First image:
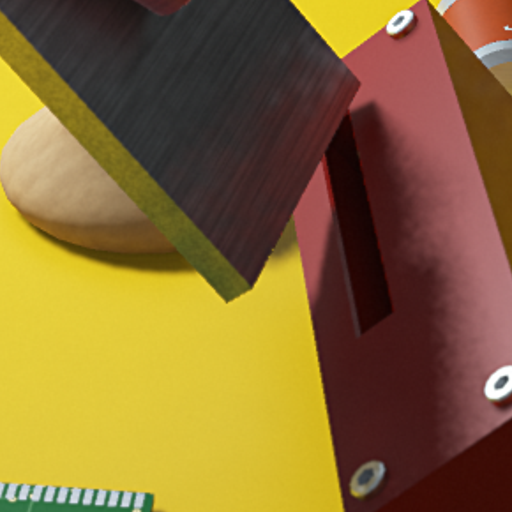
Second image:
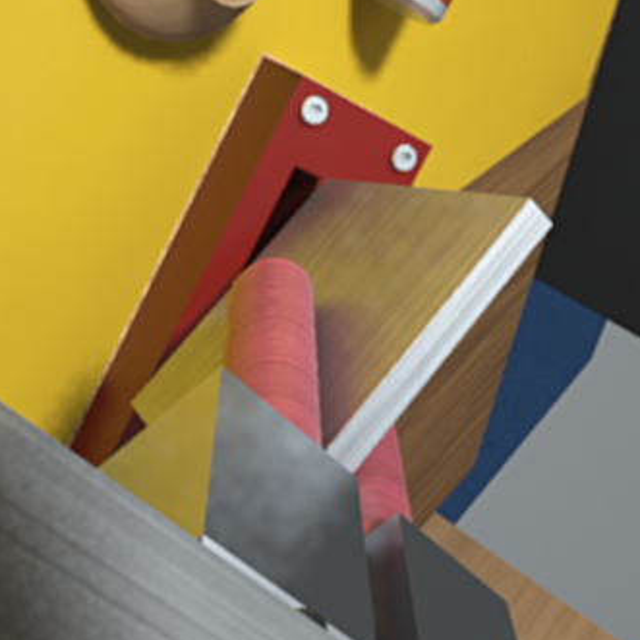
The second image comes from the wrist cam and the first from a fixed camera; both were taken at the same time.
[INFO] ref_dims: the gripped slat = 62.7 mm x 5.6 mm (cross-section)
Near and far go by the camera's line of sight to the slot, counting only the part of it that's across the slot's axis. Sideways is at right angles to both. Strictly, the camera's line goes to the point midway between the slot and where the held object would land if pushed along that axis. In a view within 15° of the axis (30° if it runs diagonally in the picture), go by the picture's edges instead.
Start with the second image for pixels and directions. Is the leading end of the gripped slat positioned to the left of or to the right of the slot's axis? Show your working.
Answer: Leading end at (240, 295), slot at (243, 299)
Gap along the axis ≈ 8.6 mm
Pushed straight in, it lands at (232, 282)
Its miss has a component of 9.5 px to the left
Scale that way ≈ 4.51 px/mm
Offset = 9.5 / 4.51 = 2.1 mm
Answer: Left

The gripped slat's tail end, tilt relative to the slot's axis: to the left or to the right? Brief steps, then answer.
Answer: Leading end at (240, 295)
50 mm back along its center line: (328, 339)
If it were straight, that would be at (305, 397)
The difference has a component of 27.1 px to the right
At about 5.89 px/mm, that's 27.1 / 5.89 = 4.6 mm
Its tail end leans asin(4.6 / 50) = 5° that way, so its leading end points to the left
Answer: Right

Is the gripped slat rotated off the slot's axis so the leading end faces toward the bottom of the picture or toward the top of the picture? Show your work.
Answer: Leading end at (240, 295)
50 mm back along its center line: (328, 339)
If it were straight, that would be at (305, 397)
The difference has a component of 50.3 px toward the top of the picture
At about 5.44 px/mm, that's 50.3 / 5.44 = 9.2 mm
Its tail end leans asin(9.2 / 50) = 11° that way, so its leading end points toward the bottom of the picture
Answer: Down

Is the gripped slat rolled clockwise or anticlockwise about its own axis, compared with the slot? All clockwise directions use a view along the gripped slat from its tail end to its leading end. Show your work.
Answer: Across its leading end, its midline runs from (140, 410) to (335, 187)
Matched to the slot, that would run from (182, 432) to (298, 160)
So it's rolled about 19° clockwise
Answer: Clockwise

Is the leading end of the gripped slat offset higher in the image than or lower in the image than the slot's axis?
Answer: Higher
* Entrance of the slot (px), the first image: (352, 214)
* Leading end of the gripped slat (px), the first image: (299, 186)
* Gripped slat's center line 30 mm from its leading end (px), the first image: (178, 50)
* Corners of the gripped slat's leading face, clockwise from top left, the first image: (338, 98), (362, 83), (253, 289), (227, 304)
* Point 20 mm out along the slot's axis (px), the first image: (275, 135)
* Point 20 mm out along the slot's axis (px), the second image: (264, 333)
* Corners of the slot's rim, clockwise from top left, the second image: (295, 167), (320, 179), (194, 424), (168, 416)
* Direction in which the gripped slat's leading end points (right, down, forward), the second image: [-0.45, -0.15, 0.88]
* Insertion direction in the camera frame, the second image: [-0.37, -0.34, 0.86]
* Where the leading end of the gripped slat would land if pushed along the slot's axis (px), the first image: (331, 220)
